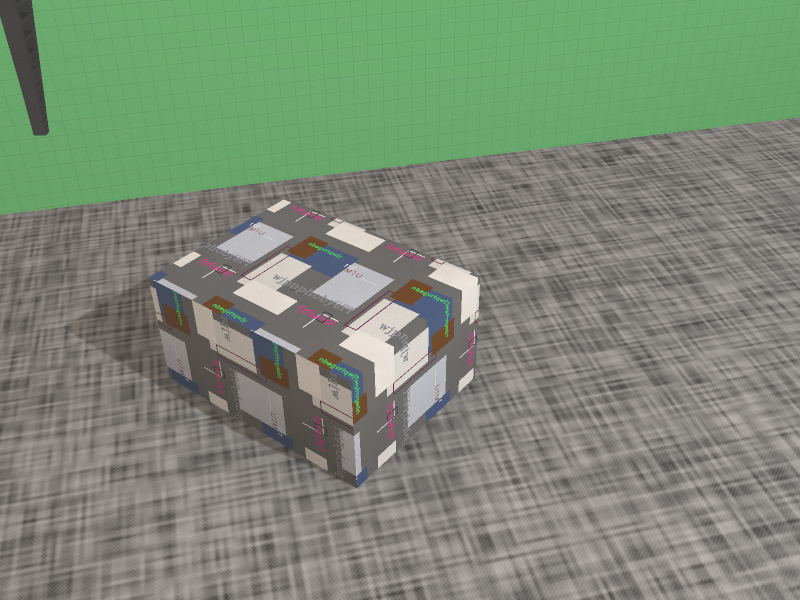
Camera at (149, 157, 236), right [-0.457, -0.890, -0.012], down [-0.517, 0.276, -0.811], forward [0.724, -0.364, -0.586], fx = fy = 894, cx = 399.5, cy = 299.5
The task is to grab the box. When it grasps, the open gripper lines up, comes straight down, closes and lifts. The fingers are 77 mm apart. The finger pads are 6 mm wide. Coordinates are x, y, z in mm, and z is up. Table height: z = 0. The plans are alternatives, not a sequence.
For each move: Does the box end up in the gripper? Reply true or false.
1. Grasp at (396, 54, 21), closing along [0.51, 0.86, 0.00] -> false
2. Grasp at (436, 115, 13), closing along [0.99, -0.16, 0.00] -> false
